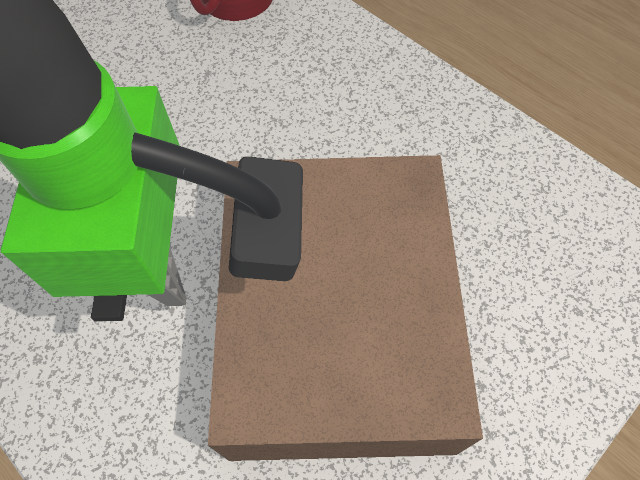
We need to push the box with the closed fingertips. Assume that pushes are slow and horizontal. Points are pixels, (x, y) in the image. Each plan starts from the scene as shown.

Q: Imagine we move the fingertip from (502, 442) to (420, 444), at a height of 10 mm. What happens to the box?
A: It slides, and turns clockwise by about 10° (seen from above).

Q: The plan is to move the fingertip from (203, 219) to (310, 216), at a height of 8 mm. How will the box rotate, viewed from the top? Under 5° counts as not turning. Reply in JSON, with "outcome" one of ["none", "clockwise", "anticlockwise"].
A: {"outcome": "clockwise"}

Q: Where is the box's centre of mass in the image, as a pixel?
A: (338, 303)

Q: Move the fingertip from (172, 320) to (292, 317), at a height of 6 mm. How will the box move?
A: It slides along with almost no turn.

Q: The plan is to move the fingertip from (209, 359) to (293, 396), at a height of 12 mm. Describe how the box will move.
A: It slides, and turns counterclockwise by about 20° (seen from above).

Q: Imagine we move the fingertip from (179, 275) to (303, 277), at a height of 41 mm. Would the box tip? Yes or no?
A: No

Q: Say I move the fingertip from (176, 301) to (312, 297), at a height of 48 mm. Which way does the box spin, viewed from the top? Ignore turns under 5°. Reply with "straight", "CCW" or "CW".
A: straight

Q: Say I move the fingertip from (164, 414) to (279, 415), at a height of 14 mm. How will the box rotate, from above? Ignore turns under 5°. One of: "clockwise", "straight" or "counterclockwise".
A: counterclockwise

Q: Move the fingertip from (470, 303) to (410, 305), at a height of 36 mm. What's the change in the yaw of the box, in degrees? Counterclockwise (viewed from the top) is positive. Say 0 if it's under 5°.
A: 0

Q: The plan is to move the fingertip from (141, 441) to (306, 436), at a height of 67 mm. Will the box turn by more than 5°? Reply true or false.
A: true

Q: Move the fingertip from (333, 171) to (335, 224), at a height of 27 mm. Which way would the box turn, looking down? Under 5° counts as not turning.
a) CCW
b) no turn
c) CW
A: b

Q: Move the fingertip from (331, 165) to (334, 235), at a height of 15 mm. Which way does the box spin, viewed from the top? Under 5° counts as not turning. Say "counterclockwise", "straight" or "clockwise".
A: straight

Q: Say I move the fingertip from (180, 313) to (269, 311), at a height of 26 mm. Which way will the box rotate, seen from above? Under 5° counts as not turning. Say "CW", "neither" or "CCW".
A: neither

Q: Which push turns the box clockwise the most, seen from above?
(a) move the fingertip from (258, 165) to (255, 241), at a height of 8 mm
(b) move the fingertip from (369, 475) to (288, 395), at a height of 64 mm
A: (b)
